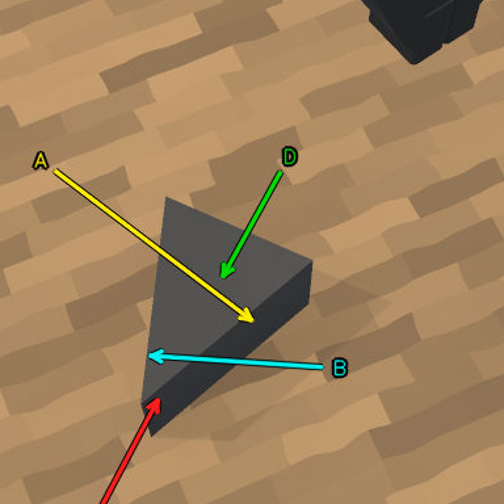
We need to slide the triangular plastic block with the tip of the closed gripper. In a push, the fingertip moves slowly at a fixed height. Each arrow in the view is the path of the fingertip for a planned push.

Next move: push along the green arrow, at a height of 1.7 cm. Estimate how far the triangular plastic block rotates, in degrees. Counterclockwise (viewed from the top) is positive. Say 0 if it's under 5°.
0
